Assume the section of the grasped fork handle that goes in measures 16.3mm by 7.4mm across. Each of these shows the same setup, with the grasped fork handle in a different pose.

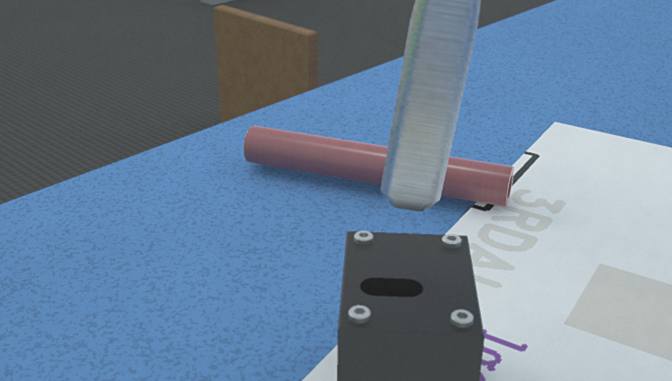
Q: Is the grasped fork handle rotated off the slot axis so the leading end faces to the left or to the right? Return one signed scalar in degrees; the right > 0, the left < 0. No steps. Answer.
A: -7
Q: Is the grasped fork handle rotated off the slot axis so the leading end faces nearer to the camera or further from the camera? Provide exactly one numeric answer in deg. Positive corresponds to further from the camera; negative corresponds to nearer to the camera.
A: -1
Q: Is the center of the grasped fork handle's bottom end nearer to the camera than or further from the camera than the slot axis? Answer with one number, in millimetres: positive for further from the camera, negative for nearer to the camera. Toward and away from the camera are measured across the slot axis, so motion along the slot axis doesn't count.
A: 5.3
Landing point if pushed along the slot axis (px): x=403, y=277

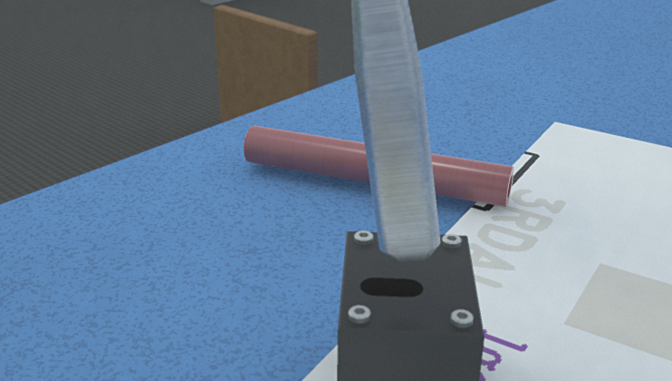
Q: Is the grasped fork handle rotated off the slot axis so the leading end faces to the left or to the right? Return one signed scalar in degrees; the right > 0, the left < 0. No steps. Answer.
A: 9
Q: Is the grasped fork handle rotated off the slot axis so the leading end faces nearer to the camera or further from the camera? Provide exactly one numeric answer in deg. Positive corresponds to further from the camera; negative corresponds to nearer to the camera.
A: -4
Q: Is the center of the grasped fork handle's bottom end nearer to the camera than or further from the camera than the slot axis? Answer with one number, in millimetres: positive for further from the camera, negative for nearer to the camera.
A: -3.3
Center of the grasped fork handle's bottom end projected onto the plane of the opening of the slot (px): x=409, y=295

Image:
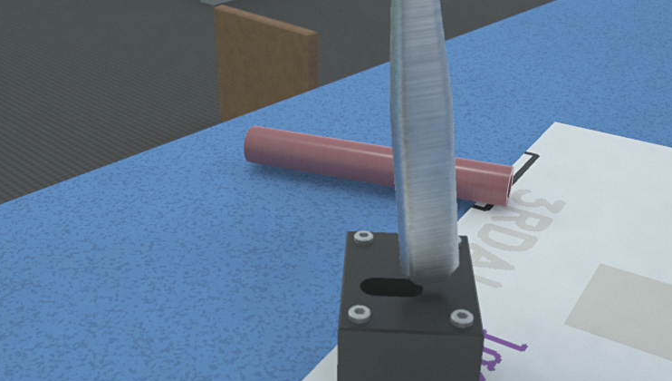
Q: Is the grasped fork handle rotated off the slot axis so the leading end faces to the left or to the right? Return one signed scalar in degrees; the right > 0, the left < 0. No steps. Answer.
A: 6
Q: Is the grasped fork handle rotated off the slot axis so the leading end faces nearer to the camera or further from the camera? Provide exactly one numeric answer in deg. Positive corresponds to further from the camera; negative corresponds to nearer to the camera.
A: -4
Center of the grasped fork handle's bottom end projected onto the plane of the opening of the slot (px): x=429, y=288

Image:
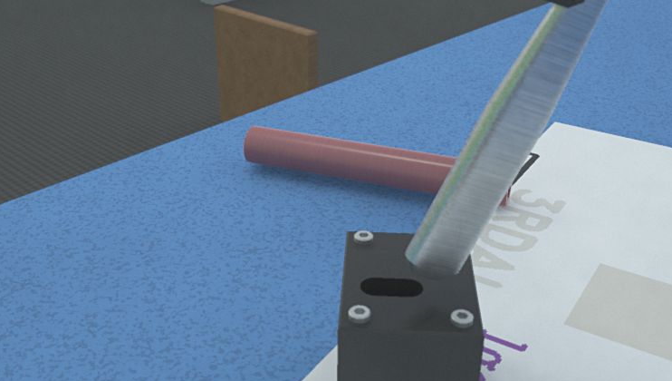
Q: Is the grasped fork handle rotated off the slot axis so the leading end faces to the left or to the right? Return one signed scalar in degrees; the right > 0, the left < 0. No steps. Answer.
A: -22
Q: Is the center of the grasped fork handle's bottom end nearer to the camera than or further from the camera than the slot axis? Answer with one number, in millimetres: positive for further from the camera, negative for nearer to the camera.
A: -2.6
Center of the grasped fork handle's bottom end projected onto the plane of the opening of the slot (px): x=424, y=295

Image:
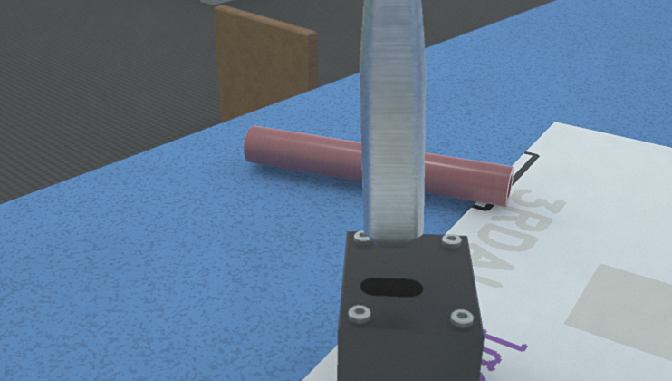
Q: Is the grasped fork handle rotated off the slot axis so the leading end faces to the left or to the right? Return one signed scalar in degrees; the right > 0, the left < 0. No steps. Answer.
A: 3
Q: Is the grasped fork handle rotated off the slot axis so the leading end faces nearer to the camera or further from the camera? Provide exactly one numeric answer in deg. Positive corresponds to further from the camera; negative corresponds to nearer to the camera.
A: 0
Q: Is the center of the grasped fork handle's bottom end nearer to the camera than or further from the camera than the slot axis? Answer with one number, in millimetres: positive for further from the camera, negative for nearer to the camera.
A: 2.0
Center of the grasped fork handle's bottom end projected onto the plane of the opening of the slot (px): x=391, y=283

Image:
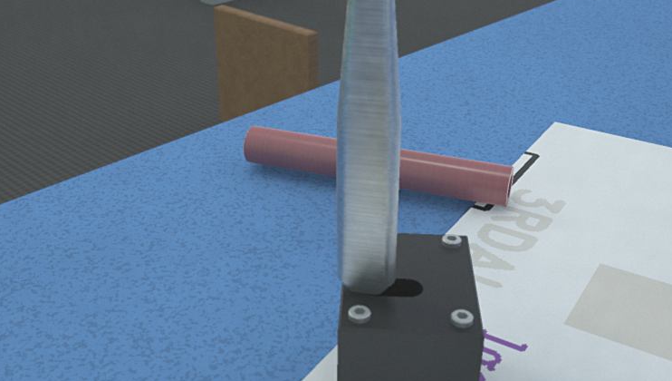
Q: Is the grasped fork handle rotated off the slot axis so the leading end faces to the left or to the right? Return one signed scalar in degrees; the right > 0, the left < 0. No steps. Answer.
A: 1
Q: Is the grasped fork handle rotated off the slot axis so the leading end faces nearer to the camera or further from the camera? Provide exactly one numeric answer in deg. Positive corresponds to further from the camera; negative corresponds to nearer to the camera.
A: -1
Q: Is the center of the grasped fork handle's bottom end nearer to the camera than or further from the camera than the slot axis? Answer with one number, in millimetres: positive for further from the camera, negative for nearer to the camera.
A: -2.0
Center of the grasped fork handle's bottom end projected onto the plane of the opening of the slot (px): x=365, y=290
